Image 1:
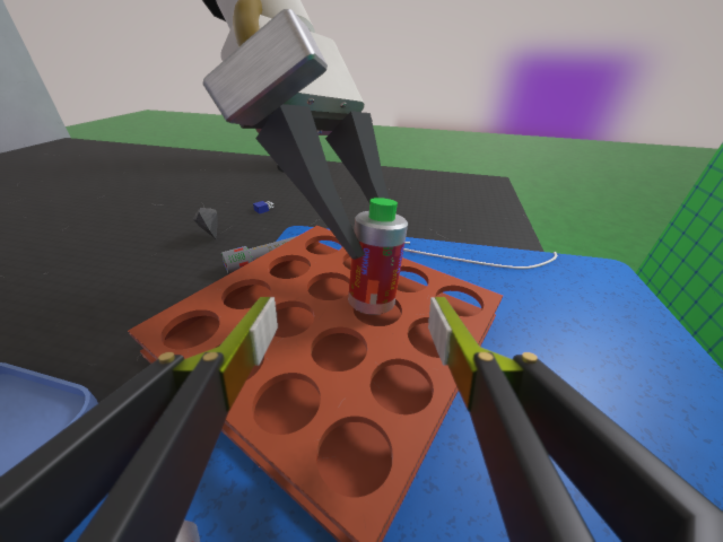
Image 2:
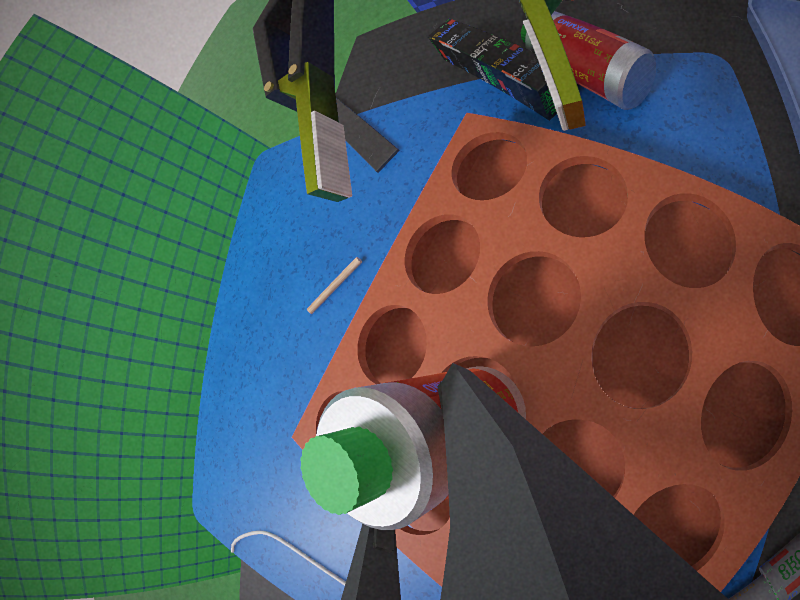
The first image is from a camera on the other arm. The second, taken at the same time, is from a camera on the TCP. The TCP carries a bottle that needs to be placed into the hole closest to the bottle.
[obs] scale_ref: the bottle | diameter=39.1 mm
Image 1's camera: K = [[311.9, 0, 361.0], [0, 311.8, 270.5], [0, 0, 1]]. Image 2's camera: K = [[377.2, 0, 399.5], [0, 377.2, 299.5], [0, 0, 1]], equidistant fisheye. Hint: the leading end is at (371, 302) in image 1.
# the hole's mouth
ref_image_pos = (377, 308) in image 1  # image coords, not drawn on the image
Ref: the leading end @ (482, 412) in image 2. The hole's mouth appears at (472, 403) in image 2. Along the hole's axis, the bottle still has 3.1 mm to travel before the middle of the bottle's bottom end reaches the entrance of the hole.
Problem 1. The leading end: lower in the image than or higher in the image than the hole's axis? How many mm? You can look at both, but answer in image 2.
4.1 mm lower
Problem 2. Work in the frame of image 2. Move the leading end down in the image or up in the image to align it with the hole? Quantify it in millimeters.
4.1 mm up
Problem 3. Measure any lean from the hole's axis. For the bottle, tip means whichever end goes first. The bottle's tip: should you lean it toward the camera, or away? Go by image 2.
away
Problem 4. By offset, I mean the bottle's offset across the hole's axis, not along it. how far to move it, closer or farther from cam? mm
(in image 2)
farther, 5.3 mm
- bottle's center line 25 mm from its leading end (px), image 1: (374, 276)
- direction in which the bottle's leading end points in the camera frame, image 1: [-0.09, 0.89, 0.45]
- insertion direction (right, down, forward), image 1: [-0.02, 0.81, 0.59]
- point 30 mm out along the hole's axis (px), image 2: (441, 404)
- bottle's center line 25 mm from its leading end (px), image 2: (454, 425)
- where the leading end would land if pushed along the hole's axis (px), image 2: (484, 412)
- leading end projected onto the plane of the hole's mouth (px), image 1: (370, 305)
